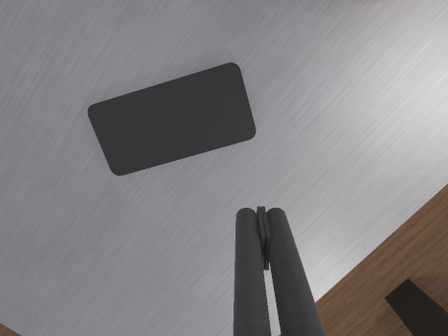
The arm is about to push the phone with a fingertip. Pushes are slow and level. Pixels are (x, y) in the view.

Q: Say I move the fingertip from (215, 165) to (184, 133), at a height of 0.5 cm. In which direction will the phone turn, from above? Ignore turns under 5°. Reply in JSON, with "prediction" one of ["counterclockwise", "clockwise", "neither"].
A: {"prediction": "neither"}
